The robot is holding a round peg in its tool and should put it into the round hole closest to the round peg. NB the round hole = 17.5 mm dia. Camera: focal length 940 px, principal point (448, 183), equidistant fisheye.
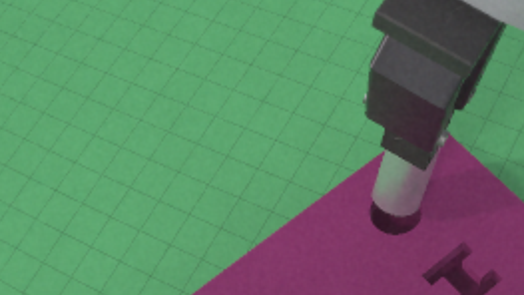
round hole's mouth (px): (395, 211)
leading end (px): (394, 203)
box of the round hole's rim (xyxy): [369, 188, 422, 234]
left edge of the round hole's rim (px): (369, 213)
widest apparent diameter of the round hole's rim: 53 px
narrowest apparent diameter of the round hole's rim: 46 px
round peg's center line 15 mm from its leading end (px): (406, 168)
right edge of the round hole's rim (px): (422, 209)
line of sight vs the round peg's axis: 52°
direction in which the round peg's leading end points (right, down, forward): [-0.29, 0.76, 0.58]
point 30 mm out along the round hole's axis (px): (391, 163)
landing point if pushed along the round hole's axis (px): (394, 207)
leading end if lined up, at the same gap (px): (395, 207)
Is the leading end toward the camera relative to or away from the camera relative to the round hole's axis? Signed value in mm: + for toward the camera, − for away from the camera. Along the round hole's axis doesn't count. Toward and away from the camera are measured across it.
-1.4
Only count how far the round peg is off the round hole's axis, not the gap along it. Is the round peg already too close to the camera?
No
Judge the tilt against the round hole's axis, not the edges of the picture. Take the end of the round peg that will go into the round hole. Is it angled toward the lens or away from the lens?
Toward the lens
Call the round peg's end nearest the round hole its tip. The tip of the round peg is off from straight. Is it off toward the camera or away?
toward
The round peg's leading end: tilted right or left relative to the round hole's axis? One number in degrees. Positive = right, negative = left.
-19
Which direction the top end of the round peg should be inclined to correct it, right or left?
It should be inclined to the left.
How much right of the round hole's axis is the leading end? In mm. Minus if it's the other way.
-0.4
